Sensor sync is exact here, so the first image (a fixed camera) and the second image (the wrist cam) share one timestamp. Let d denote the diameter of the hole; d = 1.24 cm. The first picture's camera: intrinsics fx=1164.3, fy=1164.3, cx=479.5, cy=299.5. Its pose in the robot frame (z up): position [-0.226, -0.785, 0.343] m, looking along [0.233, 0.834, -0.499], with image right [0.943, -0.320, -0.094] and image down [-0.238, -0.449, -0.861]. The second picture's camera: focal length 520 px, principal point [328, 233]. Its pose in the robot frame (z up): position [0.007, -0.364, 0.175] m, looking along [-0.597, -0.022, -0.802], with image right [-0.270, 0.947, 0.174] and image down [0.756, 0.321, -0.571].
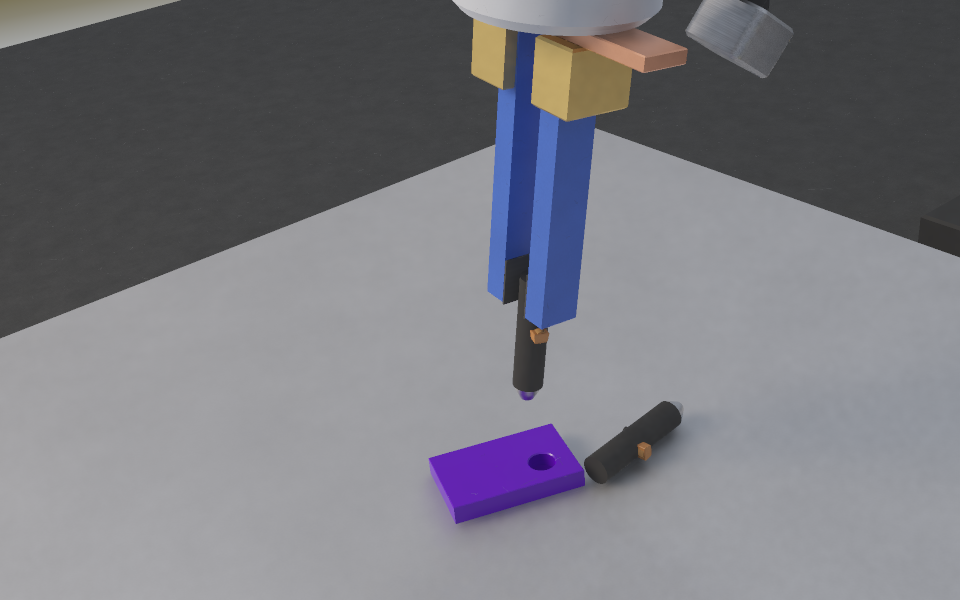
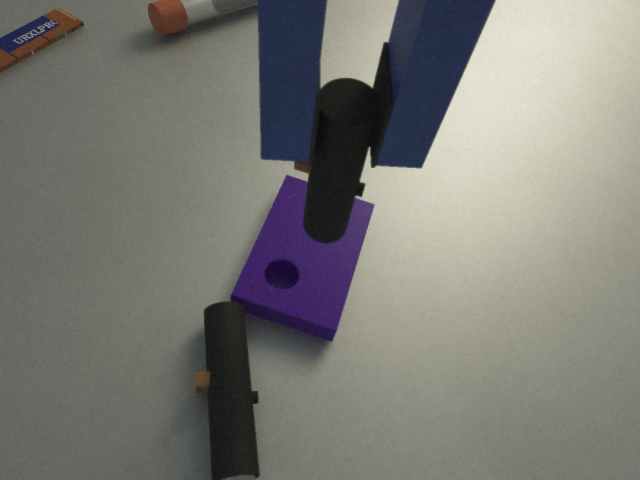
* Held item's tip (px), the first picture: [526, 396]
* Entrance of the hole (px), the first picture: [541, 461]
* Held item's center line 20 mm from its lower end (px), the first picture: [529, 359]
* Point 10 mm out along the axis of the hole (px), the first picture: [540, 443]
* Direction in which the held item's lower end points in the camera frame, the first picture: [-0.05, 0.87, 0.49]
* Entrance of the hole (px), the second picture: [281, 273]
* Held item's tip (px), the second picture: [323, 234]
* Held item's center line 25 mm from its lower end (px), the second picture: [331, 192]
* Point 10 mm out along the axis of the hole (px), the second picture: [284, 259]
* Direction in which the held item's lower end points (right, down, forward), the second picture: [-0.10, 0.48, 0.87]
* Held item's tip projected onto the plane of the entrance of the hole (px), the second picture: [309, 280]
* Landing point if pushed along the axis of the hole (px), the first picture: [531, 449]
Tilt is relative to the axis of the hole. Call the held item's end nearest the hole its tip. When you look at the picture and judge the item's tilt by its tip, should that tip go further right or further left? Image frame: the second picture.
The tip should go further left.
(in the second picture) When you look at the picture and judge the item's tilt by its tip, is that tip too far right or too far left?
The tip is too far right.
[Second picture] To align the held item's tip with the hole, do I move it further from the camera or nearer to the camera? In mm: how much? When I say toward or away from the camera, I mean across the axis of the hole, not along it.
0.0 mm
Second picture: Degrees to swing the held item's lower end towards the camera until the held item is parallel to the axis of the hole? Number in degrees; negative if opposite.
+7
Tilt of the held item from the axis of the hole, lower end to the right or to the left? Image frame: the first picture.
Left
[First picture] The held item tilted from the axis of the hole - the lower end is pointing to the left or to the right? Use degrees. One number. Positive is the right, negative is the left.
-8
